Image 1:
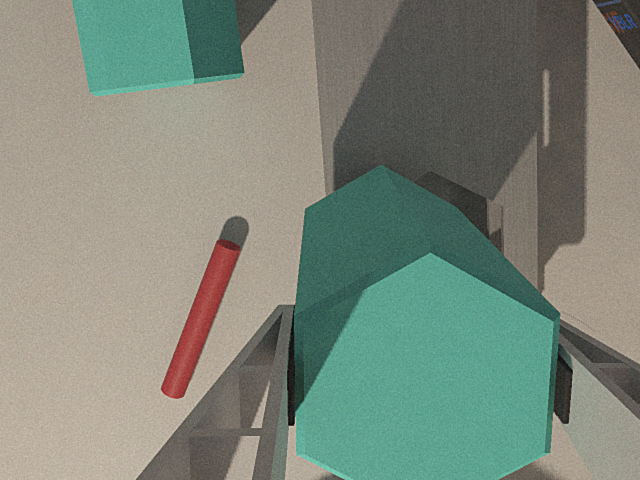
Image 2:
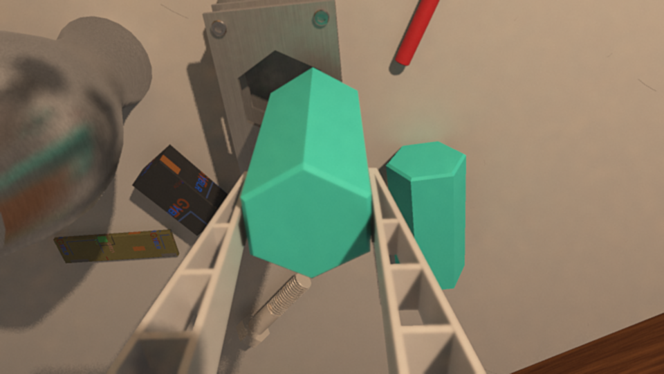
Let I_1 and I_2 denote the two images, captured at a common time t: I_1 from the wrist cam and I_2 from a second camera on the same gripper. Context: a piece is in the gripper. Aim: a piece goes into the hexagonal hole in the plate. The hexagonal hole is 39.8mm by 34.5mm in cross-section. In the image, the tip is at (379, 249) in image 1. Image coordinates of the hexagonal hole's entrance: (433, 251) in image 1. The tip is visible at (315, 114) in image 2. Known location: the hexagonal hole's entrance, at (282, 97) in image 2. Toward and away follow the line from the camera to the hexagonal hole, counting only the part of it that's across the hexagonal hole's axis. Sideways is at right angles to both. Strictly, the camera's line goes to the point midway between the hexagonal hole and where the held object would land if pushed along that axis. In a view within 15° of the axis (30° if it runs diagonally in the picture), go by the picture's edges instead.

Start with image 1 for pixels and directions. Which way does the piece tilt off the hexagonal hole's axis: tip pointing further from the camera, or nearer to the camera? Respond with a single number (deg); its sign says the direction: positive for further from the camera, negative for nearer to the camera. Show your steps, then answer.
Tip at (379, 249)
50 mm back along its center line: (404, 324)
If it were straight, that would be at (404, 324)
The difference has a component of 0.0 px further from the camera
At about 5.83 px/mm, that's 0.0 / 5.83 = 0.0 mm
Its tail end leans asin(0.0 / 50) = 0° that way
So: 0
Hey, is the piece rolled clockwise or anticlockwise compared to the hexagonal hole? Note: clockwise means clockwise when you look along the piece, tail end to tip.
clockwise
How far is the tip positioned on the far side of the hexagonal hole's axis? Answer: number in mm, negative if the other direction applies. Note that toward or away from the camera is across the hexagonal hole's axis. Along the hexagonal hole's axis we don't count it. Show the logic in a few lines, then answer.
Image 1: tip at (379, 249), hexagonal hole at (433, 251)
Image 2: tip at (315, 114), hexagonal hole at (282, 97)
Let g be the gap along the axis, d the offset away from image 1's camera, and s the offset to the right in image 1
s ≈ -11.1 mm
In image 1 it looks -6.7 mm out along the axis: 0.29 g + 0.95 d + 0.1 s = -6.7
In image 2 it looks 3.3 mm out along the axis: 0.38 g - 0.67 d + 0.63 s = 3.3
Solving: g = 10.9 mm, d = -9.2 mm
So: -9.2
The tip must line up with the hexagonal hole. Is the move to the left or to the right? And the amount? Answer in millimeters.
11.1 mm right
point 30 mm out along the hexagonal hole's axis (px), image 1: (455, 287)
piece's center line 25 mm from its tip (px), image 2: (313, 142)
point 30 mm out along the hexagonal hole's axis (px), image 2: (275, 128)
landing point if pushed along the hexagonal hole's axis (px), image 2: (316, 103)
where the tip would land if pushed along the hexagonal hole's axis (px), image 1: (376, 238)
